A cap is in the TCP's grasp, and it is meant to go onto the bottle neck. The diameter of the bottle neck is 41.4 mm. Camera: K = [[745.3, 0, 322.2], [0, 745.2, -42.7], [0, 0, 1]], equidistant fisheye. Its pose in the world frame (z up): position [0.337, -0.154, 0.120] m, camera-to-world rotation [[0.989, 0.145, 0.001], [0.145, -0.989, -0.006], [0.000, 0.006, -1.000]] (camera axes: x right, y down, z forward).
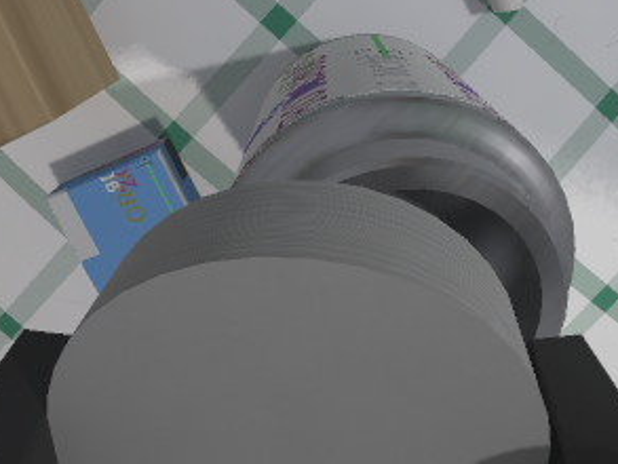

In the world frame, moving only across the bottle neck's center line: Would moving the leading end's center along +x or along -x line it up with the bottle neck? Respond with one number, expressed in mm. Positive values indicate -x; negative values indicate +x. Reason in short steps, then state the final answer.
Move right ≈ 12.0 mm, along [0.97, 0.24, 0.00]
Move to the far side ≈ 1.1 mm, along [0.24, -0.97, 0.00]
x: 12.0 × 0.97 + 1.1 × 0.24 = 11.9 mm
Answer: -11.9

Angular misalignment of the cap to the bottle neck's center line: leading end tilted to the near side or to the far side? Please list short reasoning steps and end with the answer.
Leading end at x=306, y=368
10 mm back along its center line: x=298, y=427
If it were straight, that would be at x=304, y=421
The difference has a component of 5.9 px to the far side
At about 8.01 px/mm, that's 5.9 / 8.01 = 0.7 mm
Its back end leans asin(0.7 / 10) = 4° that way, so its leading end points to the near side
Answer: near side

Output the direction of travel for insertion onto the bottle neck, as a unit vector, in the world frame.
[0.00, 0.00, -1.00]

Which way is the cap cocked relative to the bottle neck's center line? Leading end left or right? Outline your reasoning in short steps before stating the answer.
Leading end at x=306, y=368
10 mm back along its center line: x=298, y=427
If it were straight, that would be at x=304, y=421
The difference has a component of 6.9 px left
At about 10.5 px/mm, that's 6.9 / 10.5 = 0.7 mm
Its back end leans asin(0.7 / 10) = 4° that way, so its leading end points right
Answer: right

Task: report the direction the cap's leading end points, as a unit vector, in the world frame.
[0.05, 0.09, -1.00]

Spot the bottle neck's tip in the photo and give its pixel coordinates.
x=407, y=317

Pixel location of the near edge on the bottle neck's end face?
x=396, y=166

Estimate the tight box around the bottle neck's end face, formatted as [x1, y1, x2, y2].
[245, 166, 564, 441]

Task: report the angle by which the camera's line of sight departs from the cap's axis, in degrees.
37°

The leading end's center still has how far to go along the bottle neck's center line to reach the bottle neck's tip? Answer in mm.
11.8 mm

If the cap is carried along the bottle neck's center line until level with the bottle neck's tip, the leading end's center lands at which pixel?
x=308, y=319
